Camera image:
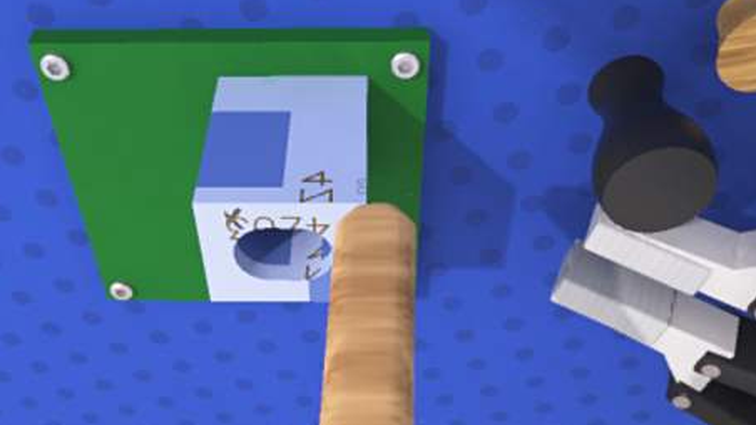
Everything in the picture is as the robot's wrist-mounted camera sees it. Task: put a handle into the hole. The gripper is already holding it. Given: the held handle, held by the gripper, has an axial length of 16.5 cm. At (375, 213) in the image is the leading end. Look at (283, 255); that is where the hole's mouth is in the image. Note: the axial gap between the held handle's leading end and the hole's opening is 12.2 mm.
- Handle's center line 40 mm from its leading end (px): (367, 397)
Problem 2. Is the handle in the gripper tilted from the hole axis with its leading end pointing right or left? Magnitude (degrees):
Right, 1°
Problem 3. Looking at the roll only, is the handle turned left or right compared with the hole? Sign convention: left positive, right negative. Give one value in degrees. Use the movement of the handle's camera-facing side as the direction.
3
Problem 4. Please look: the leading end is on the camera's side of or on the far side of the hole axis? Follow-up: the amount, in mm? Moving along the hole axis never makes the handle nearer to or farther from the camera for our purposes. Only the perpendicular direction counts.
Camera's side, 24.1 mm
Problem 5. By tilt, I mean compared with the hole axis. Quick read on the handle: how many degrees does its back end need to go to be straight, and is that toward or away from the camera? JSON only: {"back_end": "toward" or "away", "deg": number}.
{"back_end": "toward", "deg": 7}
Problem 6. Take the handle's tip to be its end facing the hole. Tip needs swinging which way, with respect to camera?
Away from the camera.
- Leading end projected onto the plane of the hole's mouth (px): (375, 172)
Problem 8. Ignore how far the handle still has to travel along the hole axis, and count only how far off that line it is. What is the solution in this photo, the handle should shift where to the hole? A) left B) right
A
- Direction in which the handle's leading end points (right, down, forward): [0.06, -0.82, 0.57]
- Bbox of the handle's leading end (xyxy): [352, 203, 399, 222]
